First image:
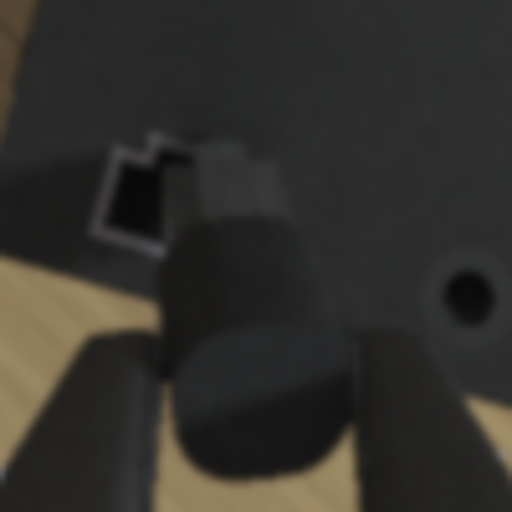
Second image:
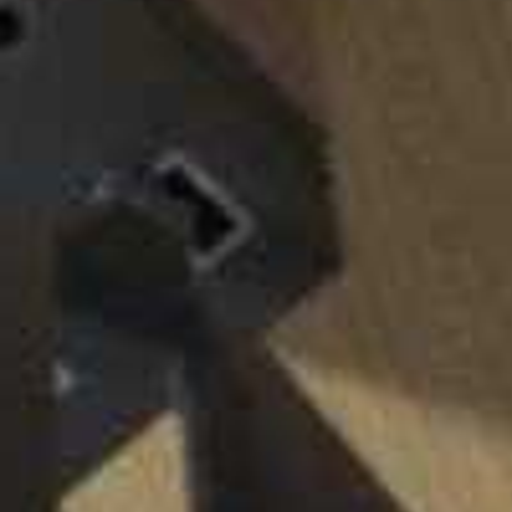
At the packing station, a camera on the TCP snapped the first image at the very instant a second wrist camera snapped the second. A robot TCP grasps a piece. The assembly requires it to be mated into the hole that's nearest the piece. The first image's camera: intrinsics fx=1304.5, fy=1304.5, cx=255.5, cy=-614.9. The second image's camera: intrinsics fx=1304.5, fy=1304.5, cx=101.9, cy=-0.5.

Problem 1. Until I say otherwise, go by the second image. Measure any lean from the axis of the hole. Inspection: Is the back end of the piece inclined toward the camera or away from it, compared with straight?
The back end is inclined 4° toward the camera.
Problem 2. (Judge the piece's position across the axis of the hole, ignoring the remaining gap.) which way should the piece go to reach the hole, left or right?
right
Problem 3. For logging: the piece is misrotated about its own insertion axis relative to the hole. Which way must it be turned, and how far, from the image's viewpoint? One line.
clockwise 17 degrees
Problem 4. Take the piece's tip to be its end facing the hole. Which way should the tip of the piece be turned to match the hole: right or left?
Left
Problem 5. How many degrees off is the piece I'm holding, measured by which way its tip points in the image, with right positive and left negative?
5°
